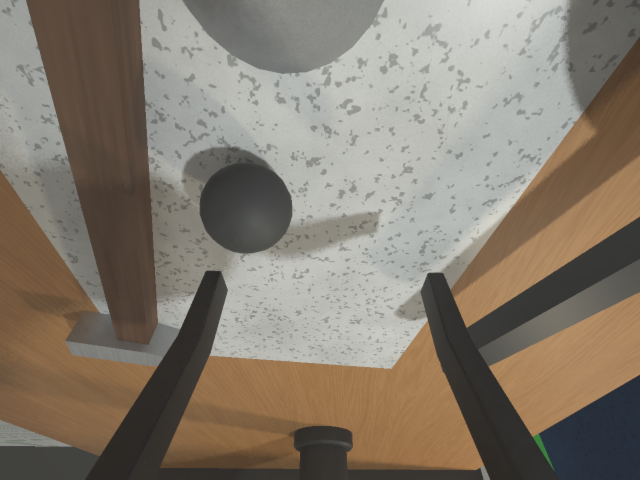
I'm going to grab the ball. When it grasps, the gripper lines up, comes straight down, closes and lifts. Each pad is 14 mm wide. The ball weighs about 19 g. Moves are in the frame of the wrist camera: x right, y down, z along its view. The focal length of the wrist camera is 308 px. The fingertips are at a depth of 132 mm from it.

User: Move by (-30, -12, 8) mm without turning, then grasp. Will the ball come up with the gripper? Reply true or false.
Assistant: false

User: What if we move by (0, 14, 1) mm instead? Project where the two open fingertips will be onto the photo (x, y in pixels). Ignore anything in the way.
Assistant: (225, 313) and (422, 315)

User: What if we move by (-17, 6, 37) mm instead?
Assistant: (214, 283) and (369, 284)

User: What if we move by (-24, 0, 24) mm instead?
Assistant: (192, 274) and (360, 276)
